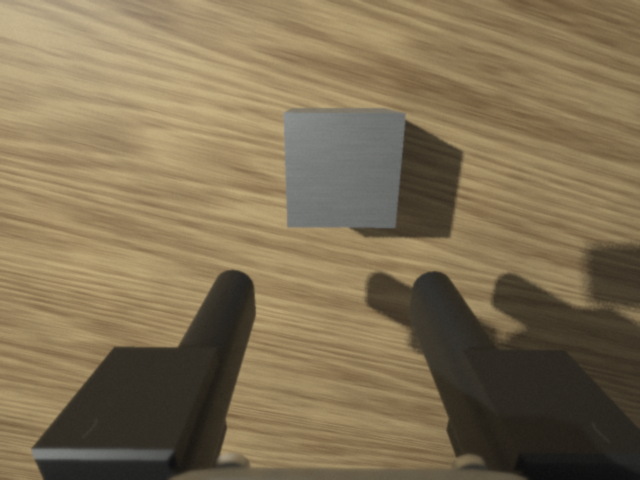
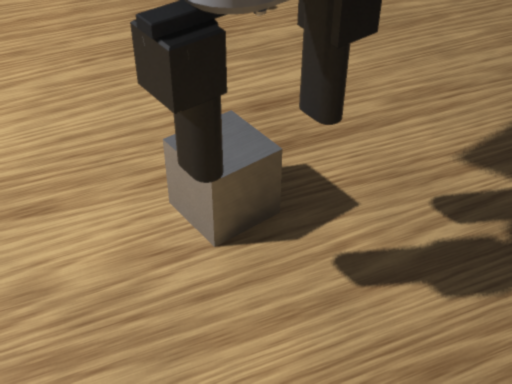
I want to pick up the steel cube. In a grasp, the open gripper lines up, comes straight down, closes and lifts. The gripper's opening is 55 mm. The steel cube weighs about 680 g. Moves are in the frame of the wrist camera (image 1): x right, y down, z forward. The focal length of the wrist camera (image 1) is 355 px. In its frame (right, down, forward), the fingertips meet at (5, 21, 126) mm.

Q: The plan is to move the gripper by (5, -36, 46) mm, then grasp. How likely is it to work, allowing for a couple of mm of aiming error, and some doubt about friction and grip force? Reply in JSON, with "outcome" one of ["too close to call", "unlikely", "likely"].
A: {"outcome": "likely"}

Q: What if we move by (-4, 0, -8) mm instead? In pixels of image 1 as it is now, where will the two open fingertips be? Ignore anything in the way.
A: (237, 304) and (403, 305)

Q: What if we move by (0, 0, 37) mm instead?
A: (270, 286) and (389, 287)

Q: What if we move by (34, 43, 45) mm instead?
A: (342, 373) and (457, 374)

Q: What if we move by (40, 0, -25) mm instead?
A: (379, 314) and (572, 315)

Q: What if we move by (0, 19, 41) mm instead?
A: (271, 325) and (388, 326)

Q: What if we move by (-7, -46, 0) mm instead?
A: (234, 169) and (390, 171)

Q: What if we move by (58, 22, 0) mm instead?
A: (418, 360) and (573, 361)

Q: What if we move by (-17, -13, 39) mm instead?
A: (233, 257) and (352, 258)
